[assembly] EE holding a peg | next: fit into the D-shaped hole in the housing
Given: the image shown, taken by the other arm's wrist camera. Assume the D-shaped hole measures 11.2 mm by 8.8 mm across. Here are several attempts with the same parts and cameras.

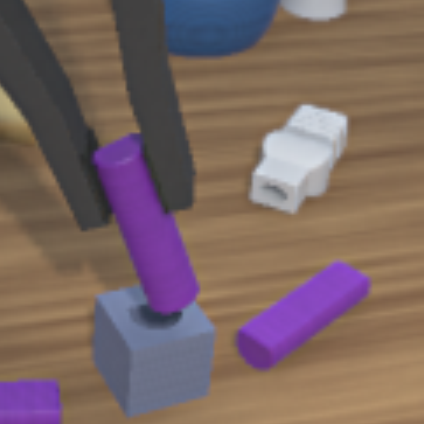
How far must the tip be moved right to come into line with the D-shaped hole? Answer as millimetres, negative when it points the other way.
-4
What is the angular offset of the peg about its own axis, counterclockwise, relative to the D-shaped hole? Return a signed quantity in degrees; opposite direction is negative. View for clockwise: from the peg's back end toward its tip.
1
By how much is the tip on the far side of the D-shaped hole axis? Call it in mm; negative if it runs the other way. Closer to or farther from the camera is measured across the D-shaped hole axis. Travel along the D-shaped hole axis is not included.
-7
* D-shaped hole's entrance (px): [155, 312]
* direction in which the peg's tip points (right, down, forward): [0.28, 0.82, 0.50]

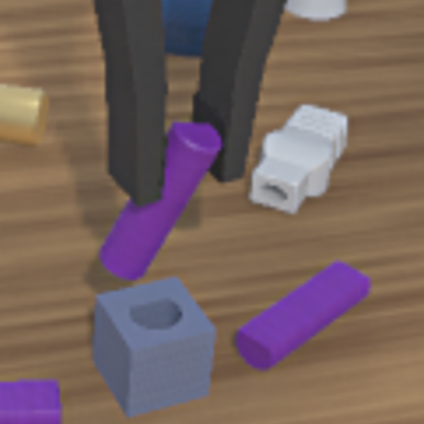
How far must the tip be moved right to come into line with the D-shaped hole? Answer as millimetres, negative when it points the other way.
8
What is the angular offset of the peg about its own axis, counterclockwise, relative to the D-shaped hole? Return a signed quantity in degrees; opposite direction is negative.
0
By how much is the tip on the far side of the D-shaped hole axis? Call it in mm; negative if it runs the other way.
6
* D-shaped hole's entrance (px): [155, 312]
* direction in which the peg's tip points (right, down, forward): [-0.42, 0.75, 0.51]

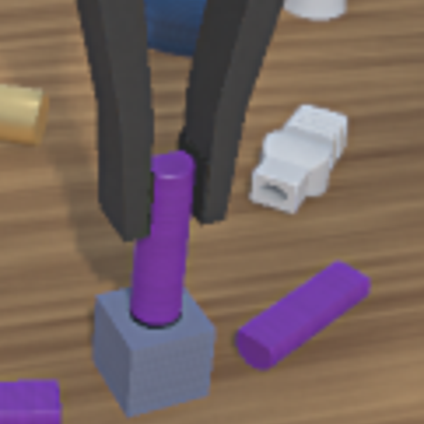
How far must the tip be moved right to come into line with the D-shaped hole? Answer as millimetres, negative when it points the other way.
0
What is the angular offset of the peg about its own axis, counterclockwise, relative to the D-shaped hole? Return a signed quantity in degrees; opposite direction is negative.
0
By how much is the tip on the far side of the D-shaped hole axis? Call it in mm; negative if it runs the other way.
0
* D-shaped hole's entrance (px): [155, 312]
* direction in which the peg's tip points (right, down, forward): [-0.07, 0.85, 0.52]

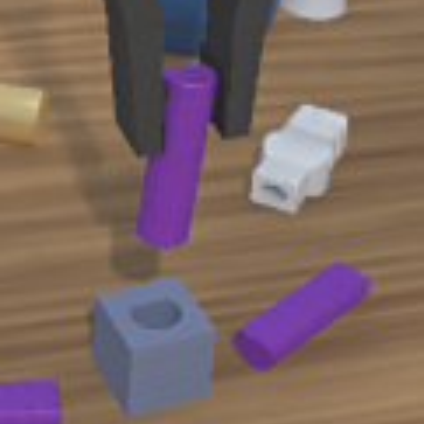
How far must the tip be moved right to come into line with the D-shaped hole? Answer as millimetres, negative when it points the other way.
0
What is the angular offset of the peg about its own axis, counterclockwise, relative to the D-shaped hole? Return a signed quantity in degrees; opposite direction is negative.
-3
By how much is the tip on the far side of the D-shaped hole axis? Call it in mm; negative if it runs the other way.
0
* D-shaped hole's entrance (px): [155, 312]
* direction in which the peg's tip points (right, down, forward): [-0.14, 0.87, 0.48]

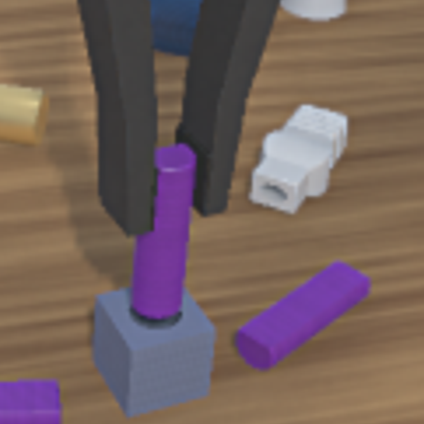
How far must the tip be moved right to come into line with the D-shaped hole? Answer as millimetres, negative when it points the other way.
0
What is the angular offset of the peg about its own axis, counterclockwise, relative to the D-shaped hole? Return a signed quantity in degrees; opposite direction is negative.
0
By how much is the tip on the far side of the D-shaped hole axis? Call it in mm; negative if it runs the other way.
0
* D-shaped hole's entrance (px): [155, 312]
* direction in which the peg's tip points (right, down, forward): [-0.07, 0.85, 0.52]

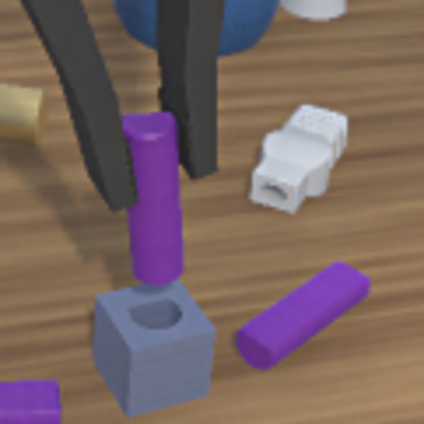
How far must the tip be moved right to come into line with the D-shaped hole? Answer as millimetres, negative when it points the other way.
0
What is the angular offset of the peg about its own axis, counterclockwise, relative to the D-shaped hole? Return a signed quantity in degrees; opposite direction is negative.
-22
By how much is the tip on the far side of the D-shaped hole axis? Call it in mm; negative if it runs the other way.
0
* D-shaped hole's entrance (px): [155, 312]
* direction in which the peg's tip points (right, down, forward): [0.05, 0.83, 0.56]
